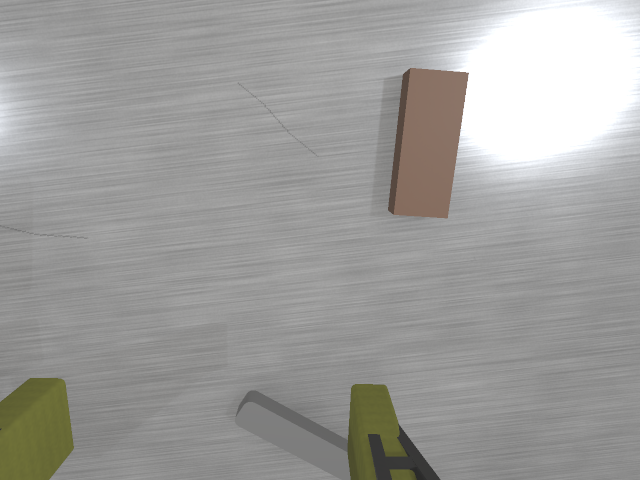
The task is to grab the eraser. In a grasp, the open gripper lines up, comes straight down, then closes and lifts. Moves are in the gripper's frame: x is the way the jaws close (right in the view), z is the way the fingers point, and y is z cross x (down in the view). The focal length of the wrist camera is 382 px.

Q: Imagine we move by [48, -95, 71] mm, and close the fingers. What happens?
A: It's held firmly, and lifts cleanly.

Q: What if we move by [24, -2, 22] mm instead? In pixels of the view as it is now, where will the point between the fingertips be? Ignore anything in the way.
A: [311, 360]

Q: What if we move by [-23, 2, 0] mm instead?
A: [114, 422]

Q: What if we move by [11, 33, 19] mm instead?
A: [264, 467]

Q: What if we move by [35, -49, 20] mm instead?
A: [356, 210]

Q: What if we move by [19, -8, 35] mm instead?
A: [297, 325]

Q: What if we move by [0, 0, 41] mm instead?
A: [241, 336]
